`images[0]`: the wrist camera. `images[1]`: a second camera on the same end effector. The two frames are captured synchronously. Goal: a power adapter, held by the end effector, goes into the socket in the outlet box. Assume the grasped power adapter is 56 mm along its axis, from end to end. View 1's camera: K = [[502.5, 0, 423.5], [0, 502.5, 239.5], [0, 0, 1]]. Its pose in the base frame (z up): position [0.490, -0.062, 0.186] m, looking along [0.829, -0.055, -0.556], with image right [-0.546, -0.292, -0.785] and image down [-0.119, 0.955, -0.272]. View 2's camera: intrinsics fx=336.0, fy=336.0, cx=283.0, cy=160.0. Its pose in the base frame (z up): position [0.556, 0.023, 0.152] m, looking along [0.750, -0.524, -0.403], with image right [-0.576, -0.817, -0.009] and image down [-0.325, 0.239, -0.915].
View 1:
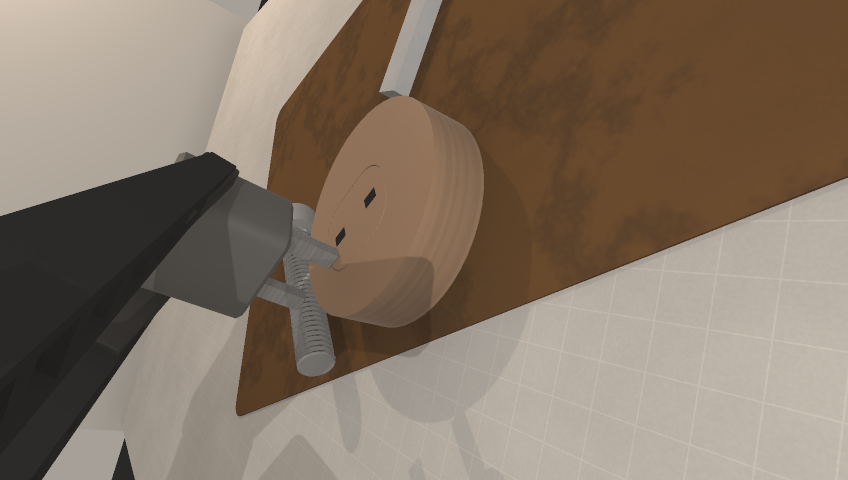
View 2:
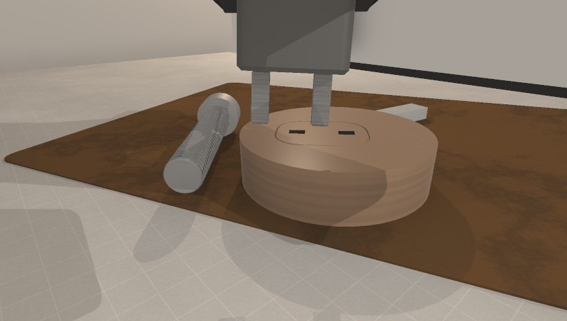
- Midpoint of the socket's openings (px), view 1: (354, 218)
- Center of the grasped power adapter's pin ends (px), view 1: (317, 281)
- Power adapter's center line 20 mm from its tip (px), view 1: (263, 259)
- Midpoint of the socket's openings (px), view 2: (321, 132)
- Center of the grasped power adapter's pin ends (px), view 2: (289, 124)
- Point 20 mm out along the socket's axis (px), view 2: (323, 87)
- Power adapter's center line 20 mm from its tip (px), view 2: (292, 68)
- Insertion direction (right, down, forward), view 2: [0.01, 0.92, 0.40]
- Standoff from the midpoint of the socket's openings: 11.3 mm
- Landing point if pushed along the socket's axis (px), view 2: (289, 152)
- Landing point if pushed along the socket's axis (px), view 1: (346, 288)

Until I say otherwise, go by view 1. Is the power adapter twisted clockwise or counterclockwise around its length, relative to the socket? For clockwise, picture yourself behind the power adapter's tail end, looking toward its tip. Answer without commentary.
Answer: Counterclockwise

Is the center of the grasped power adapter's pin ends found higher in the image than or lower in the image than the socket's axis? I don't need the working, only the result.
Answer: Lower

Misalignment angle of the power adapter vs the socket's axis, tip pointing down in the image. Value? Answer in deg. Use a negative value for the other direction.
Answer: 7

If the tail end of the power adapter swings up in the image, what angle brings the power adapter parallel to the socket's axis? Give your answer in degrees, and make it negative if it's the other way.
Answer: -7

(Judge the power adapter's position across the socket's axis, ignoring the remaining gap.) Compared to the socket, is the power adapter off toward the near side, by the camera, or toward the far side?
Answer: Toward the near side, 10.4 mm.

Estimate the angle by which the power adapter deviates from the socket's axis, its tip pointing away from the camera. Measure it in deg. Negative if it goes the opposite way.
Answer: -5

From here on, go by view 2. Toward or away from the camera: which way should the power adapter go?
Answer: Away from the camera

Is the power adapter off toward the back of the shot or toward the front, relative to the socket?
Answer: Toward the front
